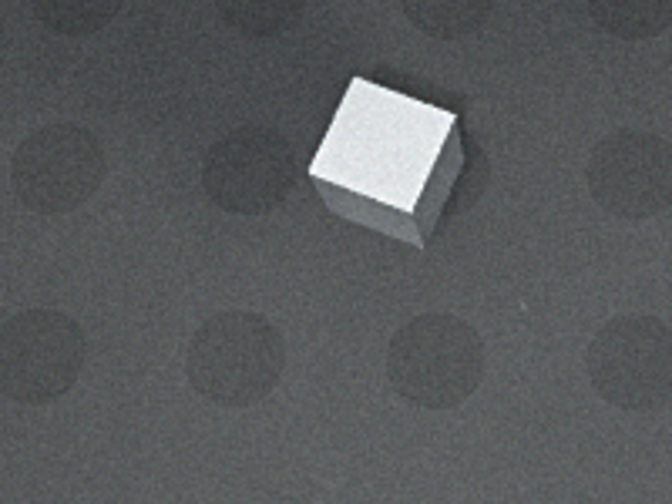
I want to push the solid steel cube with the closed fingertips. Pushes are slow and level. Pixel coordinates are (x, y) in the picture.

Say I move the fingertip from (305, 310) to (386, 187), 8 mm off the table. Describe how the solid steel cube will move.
It slides along with almost no turn.
